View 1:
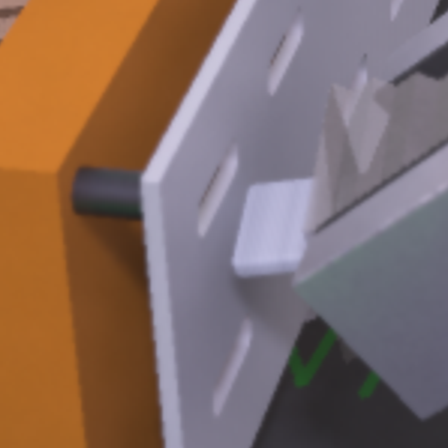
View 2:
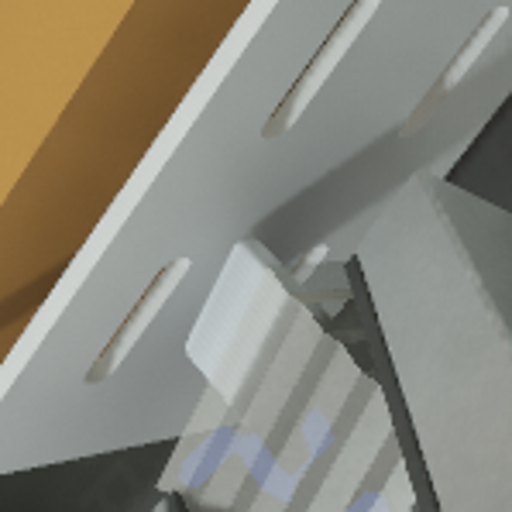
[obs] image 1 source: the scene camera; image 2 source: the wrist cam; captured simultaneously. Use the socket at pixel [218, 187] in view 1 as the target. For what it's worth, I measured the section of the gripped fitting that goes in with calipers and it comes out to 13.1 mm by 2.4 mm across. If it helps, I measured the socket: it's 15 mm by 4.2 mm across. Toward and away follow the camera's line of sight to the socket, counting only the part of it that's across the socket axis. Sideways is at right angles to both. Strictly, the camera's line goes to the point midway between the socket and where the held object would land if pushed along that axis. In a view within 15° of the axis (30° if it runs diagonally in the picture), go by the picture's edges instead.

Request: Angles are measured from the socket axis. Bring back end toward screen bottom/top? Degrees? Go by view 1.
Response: Toward screen bottom, 11°
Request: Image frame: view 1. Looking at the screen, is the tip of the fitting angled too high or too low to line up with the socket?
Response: Too low
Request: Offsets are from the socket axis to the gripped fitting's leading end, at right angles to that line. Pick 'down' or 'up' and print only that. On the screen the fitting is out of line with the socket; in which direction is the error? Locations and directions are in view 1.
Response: down
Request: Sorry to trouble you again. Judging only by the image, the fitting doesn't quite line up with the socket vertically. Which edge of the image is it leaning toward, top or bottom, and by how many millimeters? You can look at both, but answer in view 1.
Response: Bottom, 4 mm
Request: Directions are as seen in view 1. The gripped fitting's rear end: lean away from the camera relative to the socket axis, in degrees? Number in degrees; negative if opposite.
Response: -2
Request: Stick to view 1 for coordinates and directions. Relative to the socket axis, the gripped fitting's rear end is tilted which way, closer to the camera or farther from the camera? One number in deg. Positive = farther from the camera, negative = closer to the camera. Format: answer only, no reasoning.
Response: -2
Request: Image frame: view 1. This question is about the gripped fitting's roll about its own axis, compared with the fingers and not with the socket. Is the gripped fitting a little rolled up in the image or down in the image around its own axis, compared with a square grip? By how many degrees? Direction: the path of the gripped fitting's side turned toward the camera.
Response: Down, 9°
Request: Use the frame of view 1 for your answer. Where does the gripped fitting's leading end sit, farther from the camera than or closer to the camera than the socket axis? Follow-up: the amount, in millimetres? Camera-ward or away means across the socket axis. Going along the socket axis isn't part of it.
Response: Farther, 7 mm
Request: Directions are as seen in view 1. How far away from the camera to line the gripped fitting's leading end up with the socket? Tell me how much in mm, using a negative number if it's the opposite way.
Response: -7
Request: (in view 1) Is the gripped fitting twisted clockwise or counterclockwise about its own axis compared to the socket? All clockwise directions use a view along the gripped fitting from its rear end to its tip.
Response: Counterclockwise
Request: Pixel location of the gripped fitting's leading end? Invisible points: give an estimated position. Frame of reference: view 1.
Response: (244, 230)
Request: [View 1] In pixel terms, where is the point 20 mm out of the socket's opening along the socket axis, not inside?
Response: (407, 204)
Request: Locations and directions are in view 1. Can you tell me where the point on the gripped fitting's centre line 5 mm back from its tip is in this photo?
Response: (289, 225)
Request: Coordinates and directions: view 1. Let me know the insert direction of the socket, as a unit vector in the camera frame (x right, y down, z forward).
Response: [-0.97, -0.06, 0.25]
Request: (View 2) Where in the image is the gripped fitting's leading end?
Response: (219, 294)
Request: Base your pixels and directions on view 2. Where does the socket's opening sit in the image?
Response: (136, 322)
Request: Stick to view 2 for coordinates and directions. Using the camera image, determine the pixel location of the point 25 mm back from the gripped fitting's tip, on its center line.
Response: (397, 492)
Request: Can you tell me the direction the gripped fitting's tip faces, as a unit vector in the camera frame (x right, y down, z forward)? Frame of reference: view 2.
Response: [-0.48, -0.57, 0.66]
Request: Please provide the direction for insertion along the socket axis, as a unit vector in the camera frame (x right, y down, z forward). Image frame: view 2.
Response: [-0.57, -0.65, 0.51]
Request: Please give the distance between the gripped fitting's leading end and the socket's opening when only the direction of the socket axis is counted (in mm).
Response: 1 mm
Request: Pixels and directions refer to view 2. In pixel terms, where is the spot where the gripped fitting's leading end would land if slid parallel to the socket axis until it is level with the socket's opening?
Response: (210, 285)
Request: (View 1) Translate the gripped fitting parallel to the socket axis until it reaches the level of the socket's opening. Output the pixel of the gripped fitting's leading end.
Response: (232, 229)
